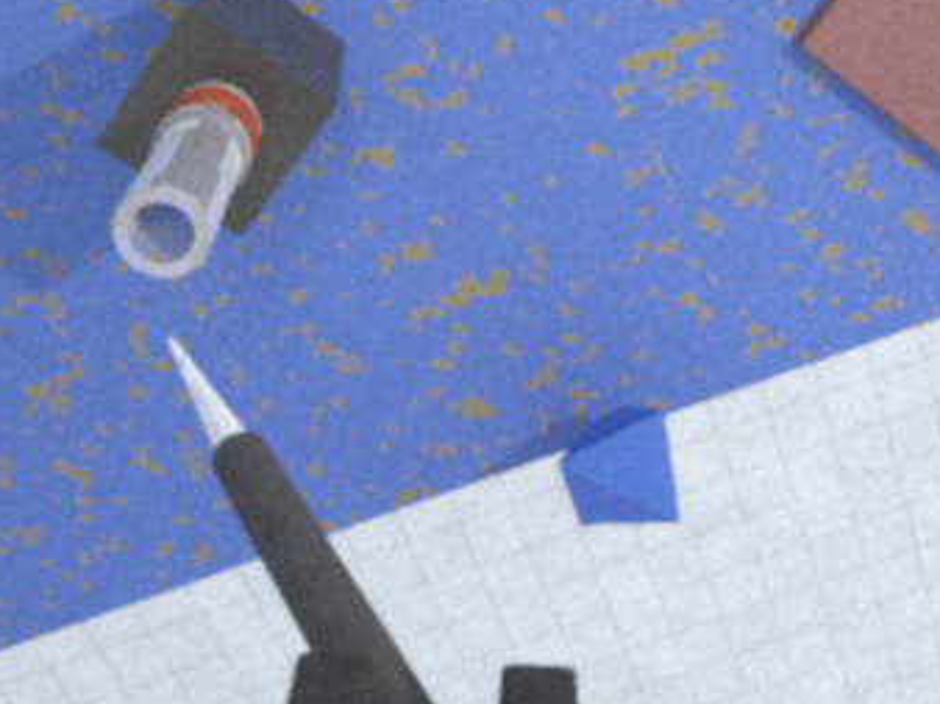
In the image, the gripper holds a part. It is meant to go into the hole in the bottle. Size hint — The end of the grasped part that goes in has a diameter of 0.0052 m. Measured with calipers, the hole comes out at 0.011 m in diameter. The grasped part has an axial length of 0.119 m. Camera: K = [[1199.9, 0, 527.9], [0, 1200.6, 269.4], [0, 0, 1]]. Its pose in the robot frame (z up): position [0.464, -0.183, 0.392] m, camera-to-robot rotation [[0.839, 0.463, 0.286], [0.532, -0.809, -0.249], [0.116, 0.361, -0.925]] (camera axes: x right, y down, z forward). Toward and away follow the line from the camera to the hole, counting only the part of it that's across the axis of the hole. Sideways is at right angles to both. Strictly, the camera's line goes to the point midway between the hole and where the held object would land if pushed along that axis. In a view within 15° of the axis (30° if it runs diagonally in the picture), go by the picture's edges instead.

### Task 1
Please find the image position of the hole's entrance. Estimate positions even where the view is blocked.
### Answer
(161, 233)
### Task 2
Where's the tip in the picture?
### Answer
(171, 340)
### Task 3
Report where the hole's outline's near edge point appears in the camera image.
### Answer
(173, 205)
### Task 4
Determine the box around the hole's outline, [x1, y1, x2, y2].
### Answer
[127, 202, 195, 264]
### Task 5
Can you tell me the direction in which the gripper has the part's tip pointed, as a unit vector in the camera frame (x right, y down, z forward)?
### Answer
[-0.46, -0.32, 0.83]
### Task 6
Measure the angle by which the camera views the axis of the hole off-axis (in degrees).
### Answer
22°
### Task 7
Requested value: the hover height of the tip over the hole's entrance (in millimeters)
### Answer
1.9 mm
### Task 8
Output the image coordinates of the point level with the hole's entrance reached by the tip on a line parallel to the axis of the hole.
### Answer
(172, 335)
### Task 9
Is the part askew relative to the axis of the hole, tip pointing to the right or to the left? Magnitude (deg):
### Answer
left, 18°
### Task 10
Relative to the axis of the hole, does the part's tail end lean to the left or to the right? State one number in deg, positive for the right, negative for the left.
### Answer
18
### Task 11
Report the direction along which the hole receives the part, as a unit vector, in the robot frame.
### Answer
[0.00, 0.00, -1.00]
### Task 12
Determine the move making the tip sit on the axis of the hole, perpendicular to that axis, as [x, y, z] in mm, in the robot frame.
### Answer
[-9.9, 15.8, 0.0]
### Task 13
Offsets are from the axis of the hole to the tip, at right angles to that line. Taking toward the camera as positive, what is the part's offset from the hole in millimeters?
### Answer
-16.7 mm
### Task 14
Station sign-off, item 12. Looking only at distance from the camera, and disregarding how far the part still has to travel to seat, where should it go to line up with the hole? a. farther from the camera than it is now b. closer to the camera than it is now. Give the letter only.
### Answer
b
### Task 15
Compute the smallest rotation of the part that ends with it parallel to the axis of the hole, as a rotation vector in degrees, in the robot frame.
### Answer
[11, -18, 0]
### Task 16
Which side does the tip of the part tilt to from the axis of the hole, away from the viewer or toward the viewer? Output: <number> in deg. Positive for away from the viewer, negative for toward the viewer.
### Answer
10
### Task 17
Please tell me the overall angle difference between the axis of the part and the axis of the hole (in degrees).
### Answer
21°
